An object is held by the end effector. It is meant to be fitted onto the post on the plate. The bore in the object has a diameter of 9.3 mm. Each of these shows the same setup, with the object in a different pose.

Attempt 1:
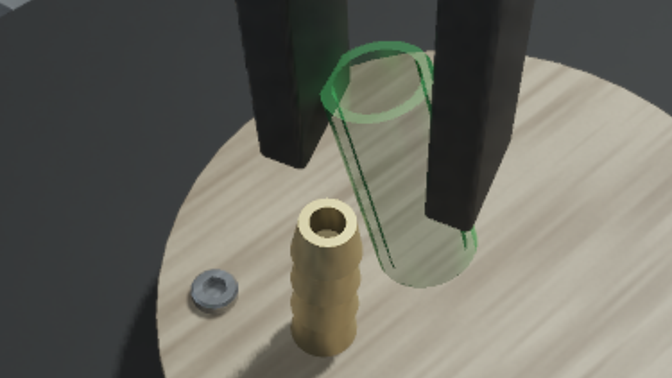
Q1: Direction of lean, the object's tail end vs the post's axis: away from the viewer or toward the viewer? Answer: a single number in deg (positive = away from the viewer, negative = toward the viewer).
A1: 5.5
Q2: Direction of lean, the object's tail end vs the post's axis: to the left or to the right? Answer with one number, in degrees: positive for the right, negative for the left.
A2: -15.9
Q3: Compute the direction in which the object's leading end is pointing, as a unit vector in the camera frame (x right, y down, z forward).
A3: [0.17, 0.64, 0.75]

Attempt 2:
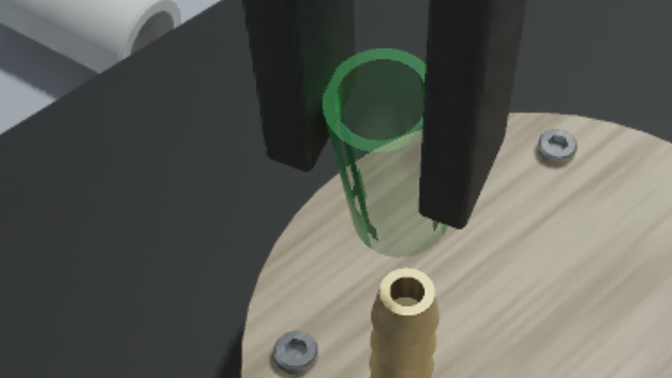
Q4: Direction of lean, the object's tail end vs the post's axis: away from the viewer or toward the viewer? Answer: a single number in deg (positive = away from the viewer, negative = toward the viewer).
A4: -10.9
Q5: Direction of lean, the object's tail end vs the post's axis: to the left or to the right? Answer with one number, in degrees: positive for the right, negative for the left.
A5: -5.7
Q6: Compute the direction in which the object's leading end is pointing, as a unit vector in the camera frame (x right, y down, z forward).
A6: [0.03, 0.41, 0.91]

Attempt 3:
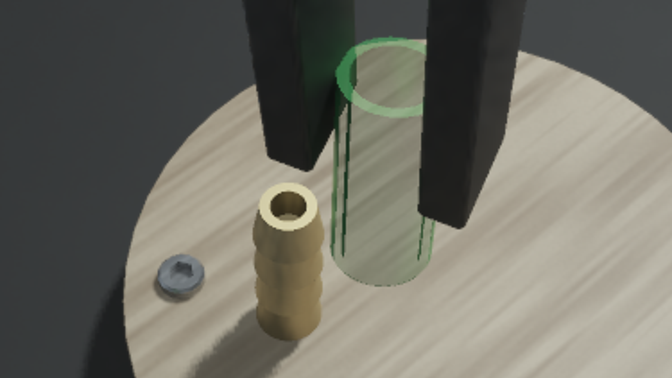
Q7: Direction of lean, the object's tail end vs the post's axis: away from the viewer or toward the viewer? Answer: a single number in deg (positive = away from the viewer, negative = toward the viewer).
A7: 7.0
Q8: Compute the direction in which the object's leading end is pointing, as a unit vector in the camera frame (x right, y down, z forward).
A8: [-0.10, 0.66, 0.75]
